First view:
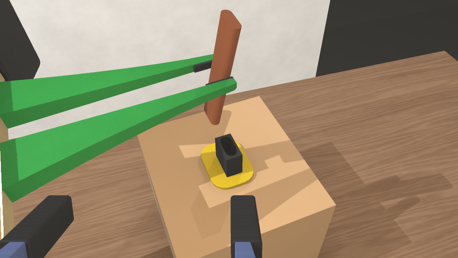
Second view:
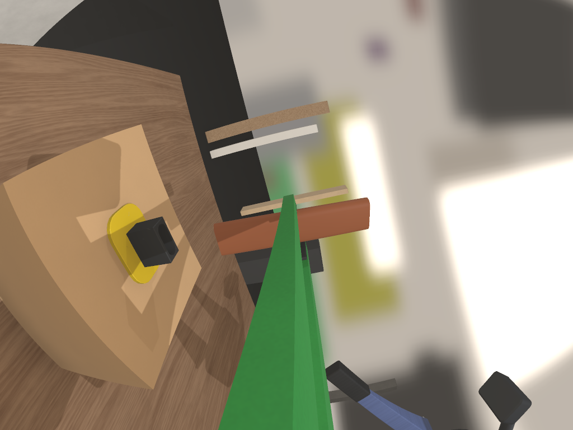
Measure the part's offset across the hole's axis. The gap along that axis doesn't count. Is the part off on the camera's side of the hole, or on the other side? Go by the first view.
the camera's side
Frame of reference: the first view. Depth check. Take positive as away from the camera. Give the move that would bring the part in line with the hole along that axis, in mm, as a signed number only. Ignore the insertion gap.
+3
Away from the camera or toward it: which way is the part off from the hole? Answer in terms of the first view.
toward
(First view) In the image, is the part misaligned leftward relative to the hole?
Yes
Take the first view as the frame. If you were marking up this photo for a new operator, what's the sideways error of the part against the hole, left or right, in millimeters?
Left, 10 mm
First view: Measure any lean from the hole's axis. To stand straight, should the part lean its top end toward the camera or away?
away
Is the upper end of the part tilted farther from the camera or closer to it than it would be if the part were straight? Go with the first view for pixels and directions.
closer
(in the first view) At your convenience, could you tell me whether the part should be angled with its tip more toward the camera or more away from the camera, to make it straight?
Toward
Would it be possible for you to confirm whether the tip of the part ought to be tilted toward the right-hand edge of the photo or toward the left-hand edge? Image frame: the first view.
It ought to be tilted toward the right-hand edge.
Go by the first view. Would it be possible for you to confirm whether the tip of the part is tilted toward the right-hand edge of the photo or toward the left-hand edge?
It is tilted toward the left-hand edge.
